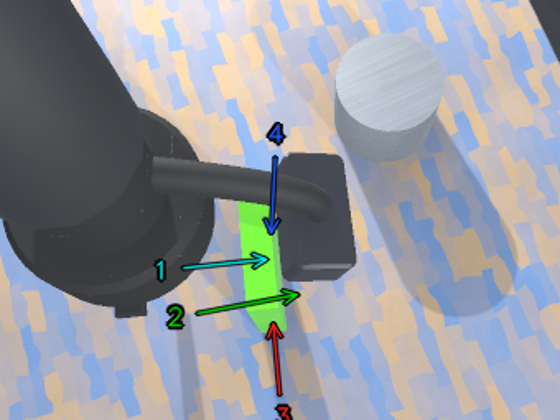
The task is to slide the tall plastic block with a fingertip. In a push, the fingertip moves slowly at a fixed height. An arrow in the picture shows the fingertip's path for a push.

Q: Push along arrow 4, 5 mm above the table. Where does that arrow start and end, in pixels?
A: From (275, 157) to (271, 232)

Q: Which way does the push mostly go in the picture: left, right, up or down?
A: down

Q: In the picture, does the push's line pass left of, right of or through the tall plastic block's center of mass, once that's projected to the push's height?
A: Through it

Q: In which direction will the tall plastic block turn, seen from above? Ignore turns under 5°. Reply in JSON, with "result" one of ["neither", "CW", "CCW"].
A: {"result": "neither"}
